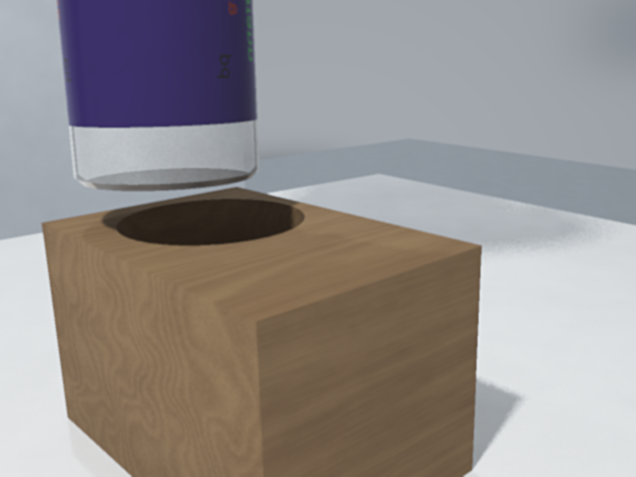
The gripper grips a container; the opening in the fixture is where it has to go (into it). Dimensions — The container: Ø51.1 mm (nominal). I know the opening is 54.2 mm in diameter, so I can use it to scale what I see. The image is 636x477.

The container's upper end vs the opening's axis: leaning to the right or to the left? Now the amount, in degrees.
right, 0.6°
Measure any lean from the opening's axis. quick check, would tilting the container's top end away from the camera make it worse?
yes
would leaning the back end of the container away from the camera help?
no
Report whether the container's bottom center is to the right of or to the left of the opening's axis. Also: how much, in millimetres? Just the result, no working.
left, 11.2 mm
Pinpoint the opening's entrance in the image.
(212, 219)
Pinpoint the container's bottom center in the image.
(169, 178)
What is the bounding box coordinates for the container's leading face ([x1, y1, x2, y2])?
[82, 168, 252, 191]
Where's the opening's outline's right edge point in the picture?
(303, 213)
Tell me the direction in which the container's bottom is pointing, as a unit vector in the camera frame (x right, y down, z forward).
[0.02, 0.98, 0.22]
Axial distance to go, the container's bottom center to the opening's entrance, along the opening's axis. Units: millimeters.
12.8 mm
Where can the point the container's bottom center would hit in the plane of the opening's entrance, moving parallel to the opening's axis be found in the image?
(172, 222)
